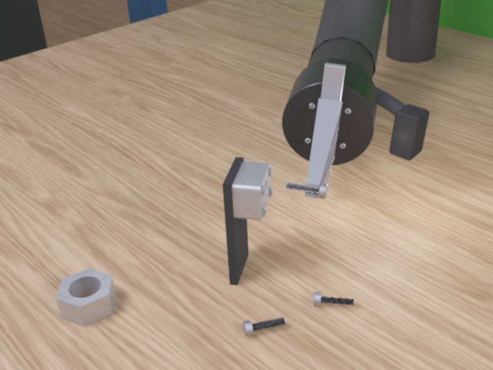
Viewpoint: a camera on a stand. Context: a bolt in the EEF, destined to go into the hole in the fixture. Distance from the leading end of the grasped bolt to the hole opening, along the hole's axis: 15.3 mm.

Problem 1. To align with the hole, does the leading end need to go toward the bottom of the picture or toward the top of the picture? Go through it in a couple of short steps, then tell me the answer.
Leading end at (286, 185), hole at (266, 185)
Gap along the axis ≈ 15.3 mm
Pushed straight in, it lands at (266, 183)
Its miss has a component of 2.3 px toward the top of the picture
Scale that way ≈ 1.34 px/mm
Offset = 2.3 / 1.34 = 1.7 mm
Answer: down
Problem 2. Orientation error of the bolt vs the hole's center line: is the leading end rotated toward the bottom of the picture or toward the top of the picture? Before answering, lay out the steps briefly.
Leading end at (286, 185)
20 mm back along its center line: (313, 189)
If it were straight, that would be at (313, 187)
The difference has a component of 2.0 px toward the bottom of the picture
At about 1.36 px/mm, that's 2.0 / 1.36 = 1.5 mm
Its back end leans asin(1.5 / 20) = 4° that way, so its leading end points toward the top of the picture
Answer: up
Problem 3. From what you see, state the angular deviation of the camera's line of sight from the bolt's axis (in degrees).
85
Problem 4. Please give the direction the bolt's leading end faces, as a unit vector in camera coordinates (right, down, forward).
[-0.98, -0.16, 0.15]
